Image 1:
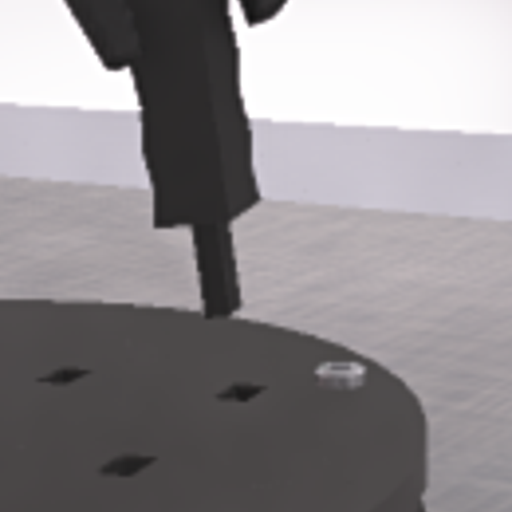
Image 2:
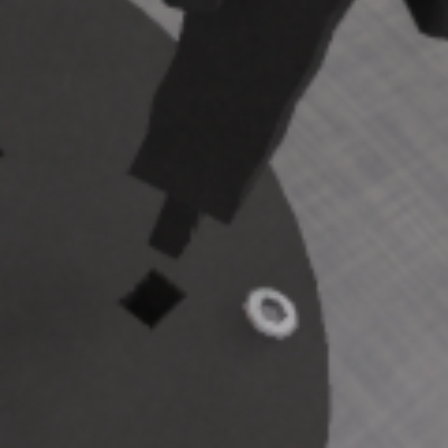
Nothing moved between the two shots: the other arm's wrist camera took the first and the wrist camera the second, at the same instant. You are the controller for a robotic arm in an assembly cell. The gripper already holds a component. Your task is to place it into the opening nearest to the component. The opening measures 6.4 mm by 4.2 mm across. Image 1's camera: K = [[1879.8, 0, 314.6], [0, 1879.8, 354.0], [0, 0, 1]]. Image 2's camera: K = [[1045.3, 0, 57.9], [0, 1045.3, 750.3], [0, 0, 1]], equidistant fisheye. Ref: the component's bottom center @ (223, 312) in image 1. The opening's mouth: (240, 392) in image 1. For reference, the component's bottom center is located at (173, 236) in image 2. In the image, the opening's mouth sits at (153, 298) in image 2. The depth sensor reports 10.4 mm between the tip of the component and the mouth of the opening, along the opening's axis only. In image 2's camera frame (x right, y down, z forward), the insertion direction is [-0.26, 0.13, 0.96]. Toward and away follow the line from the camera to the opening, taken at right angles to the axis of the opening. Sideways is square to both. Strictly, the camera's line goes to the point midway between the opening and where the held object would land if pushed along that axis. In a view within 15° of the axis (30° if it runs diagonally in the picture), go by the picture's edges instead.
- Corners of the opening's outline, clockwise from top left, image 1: (215, 397), (236, 384), (265, 386), (244, 400)
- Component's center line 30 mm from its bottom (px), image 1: (188, 76)
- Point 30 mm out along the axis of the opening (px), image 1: (230, 159)
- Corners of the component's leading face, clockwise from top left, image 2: (169, 211), (199, 227), (177, 261), (146, 245)
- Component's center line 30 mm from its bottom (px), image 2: (271, 13)
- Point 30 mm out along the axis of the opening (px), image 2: (271, 126)
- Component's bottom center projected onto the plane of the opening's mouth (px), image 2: (139, 289)
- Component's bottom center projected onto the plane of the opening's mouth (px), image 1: (227, 391)

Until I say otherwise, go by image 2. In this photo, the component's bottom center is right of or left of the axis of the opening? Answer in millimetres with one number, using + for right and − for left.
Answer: -2

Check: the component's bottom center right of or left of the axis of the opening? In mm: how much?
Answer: Left, 2 mm

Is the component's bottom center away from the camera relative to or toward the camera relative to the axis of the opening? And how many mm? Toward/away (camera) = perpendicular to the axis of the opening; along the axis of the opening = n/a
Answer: 0 mm

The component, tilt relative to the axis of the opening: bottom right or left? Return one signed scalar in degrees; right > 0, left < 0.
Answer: +6

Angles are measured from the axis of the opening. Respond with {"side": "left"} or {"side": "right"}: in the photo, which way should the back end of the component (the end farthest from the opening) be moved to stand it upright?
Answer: {"side": "right"}

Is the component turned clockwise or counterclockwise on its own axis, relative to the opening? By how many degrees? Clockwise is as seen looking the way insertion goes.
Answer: Counterclockwise, 10°

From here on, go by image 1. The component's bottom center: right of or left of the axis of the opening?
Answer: Left
